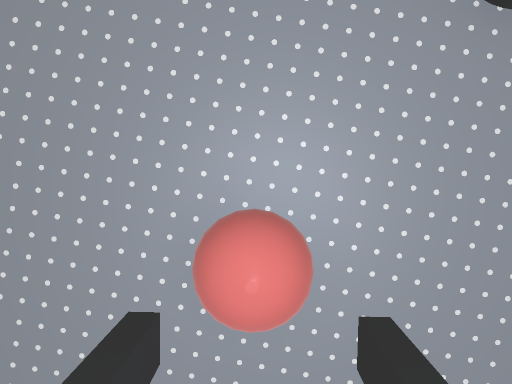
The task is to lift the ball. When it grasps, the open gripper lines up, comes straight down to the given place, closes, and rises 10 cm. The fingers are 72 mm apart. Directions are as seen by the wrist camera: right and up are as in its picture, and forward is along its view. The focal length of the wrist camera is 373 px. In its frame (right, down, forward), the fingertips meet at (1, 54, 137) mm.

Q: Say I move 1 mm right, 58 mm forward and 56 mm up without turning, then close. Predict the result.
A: The fingers miss it, and close on air.

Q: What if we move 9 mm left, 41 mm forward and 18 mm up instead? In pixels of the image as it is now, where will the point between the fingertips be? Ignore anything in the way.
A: (238, 268)

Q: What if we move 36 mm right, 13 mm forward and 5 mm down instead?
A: (347, 338)

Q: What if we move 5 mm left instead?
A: (244, 338)

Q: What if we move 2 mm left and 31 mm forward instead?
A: (253, 311)

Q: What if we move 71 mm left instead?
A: (65, 338)
